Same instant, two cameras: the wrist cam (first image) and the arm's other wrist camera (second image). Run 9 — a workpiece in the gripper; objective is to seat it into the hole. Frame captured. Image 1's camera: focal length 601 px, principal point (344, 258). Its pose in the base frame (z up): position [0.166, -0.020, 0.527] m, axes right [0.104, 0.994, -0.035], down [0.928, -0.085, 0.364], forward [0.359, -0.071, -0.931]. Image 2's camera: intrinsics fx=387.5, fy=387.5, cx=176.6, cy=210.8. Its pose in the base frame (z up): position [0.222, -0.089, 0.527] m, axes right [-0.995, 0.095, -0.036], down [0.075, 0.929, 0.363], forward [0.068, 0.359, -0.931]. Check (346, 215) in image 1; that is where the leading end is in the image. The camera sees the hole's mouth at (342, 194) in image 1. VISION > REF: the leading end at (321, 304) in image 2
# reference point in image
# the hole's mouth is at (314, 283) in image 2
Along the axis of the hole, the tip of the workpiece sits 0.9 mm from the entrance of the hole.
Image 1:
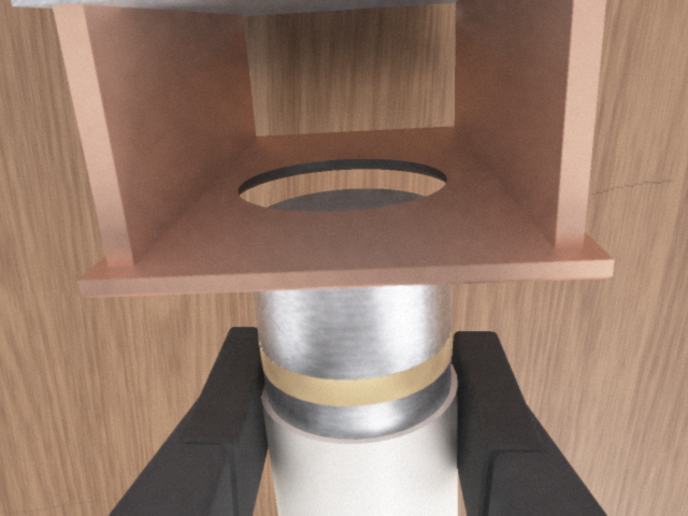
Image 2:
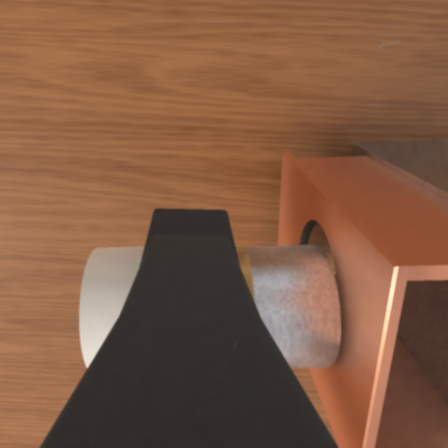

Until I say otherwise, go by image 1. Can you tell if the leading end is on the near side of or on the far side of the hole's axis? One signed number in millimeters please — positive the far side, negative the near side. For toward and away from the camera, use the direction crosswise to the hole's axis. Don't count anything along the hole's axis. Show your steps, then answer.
Image 1: leading end at (346, 215), hole at (342, 194)
Image 2: leading end at (321, 304), hole at (314, 283)
Let g be the gap along the axis, d the offset away from image 1's camera, and s the offset to the right in image 1
s ≈ 0.3 mm
In image 1 it looks 3.2 mm out along the axis: 0.97 g - 0.26 d = 3.2
In image 2 it looks 5.5 mm across the axis (down is positive): -0.57 d + 0.82 s = 5.5
Solving: g = 0.8 mm, d = -9.2 mm
=> -9.2
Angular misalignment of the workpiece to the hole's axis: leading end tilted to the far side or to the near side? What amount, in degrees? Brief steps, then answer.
Leading end at (346, 215)
50 mm back along its center line: (365, 473)
If it were straight, that would be at (361, 476)
The difference has a component of 2.8 px to the far side
At about 3.81 px/mm, that's 2.8 / 3.81 = 0.7 mm
Its tail end leans asin(0.7 / 50) = 1° that way, so its leading end points to the near side
=> 1° to the near side
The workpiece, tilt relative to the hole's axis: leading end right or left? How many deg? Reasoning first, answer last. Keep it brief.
Leading end at (346, 215)
50 mm back along its center line: (365, 473)
If it were straight, that would be at (361, 476)
The difference has a component of 4.0 px right
At about 5.45 px/mm, that's 4.0 / 5.45 = 0.7 mm
Its tail end leans asin(0.7 / 50) = 1° that way, so its leading end points left
=> 1° left
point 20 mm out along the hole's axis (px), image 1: (349, 302)
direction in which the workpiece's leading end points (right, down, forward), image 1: [-0.07, -0.92, -0.38]
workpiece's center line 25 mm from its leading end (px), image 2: (226, 305)
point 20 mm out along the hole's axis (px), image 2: (244, 284)
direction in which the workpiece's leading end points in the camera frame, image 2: [1.00, -0.04, -0.07]
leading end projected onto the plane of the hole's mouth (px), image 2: (324, 303)
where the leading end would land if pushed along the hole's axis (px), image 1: (346, 209)
